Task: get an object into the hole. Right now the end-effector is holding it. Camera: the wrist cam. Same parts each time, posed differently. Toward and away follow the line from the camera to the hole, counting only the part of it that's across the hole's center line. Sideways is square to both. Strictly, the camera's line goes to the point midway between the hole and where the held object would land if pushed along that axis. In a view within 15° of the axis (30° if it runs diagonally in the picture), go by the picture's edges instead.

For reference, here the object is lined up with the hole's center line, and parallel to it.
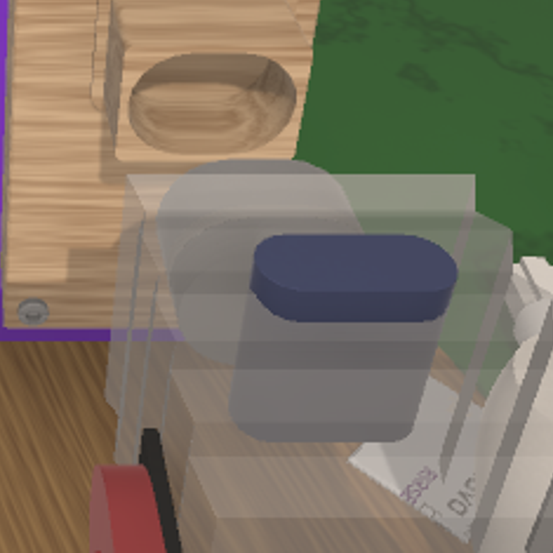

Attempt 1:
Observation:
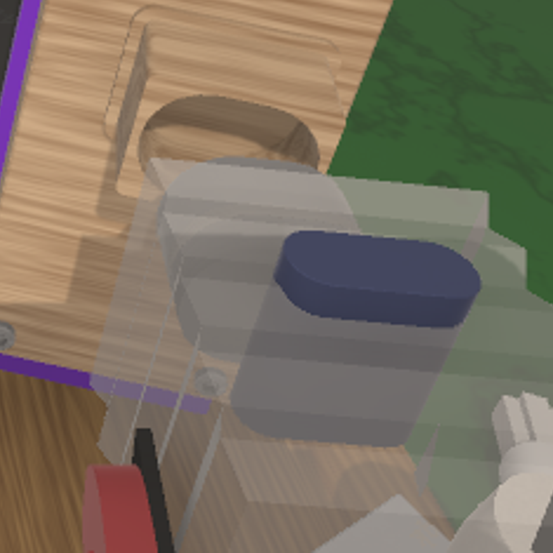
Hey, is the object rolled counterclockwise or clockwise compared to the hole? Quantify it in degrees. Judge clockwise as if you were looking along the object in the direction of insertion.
2 deg counterclockwise

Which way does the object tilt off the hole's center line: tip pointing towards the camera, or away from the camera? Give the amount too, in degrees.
3 deg towards

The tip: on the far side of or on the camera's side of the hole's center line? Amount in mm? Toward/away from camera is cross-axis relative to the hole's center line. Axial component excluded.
1 mm to the far side

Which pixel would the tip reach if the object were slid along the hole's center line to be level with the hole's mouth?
(240, 158)

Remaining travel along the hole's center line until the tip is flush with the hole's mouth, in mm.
12 mm

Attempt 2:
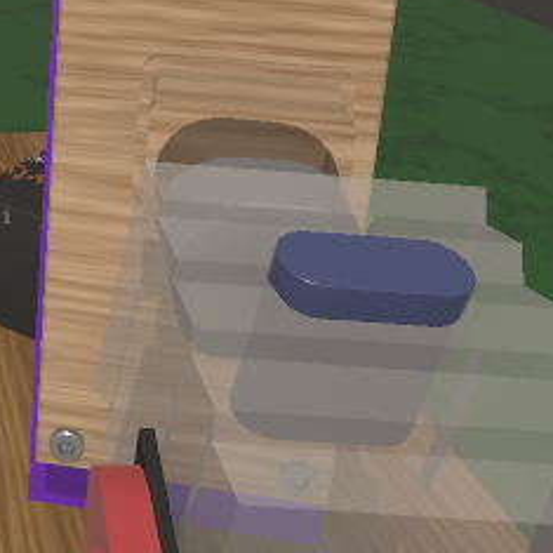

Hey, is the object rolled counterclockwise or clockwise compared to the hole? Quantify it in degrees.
5 deg clockwise

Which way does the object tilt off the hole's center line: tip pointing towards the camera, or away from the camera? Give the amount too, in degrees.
16 deg towards

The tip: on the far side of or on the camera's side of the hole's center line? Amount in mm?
0 mm

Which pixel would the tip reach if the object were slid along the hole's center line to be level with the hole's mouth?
(245, 181)

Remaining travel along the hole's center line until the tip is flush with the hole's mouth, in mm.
10 mm
